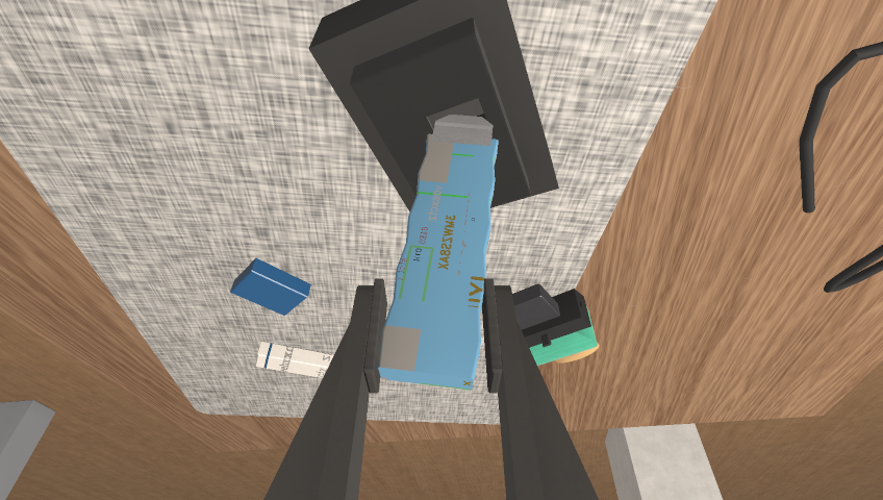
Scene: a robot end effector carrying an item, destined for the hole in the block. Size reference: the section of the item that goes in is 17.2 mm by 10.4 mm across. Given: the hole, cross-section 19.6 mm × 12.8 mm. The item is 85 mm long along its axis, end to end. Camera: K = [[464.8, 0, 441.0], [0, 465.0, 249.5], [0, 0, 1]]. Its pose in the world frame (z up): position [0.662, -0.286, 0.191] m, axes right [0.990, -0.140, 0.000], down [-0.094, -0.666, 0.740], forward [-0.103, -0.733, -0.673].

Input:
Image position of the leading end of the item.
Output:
(465, 123)

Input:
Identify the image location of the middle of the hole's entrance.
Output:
(458, 122)

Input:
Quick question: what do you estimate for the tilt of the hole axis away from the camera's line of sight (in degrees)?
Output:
32

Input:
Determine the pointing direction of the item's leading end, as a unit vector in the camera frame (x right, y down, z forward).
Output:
[0.13, -0.79, 0.60]

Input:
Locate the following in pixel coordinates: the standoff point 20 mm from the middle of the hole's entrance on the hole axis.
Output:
(460, 155)

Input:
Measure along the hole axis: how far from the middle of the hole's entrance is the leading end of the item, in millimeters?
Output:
21.3 mm

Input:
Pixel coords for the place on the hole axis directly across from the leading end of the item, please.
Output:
(460, 157)

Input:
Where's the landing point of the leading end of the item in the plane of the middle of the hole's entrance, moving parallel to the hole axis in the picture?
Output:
(463, 89)

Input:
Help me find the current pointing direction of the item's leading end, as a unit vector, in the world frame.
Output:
[0.14, 0.07, -0.99]

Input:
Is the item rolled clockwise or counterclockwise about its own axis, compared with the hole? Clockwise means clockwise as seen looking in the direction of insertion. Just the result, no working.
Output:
Clockwise

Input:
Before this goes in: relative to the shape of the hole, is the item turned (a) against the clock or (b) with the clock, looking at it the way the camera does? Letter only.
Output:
b

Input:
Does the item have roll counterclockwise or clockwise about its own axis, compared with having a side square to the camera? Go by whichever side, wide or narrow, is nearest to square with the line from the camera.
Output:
Counterclockwise

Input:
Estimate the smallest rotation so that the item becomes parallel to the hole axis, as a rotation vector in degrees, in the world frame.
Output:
[-4, 8, 0]

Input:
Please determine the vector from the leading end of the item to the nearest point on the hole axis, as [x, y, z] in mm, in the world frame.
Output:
[-3.1, -12.9, 0.0]

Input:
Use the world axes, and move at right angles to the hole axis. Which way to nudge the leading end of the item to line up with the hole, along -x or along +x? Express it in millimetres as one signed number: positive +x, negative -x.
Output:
-3.1

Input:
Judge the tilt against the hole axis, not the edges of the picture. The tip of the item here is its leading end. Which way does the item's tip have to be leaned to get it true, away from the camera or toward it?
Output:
Away

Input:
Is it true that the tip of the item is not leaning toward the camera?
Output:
No

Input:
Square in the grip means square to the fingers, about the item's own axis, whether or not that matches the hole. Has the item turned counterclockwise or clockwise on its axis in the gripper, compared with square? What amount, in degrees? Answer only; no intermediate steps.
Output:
0°

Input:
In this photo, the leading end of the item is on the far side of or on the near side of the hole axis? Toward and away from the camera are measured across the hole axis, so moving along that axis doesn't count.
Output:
Near side

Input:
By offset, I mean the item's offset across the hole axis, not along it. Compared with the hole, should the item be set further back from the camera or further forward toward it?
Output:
Further back
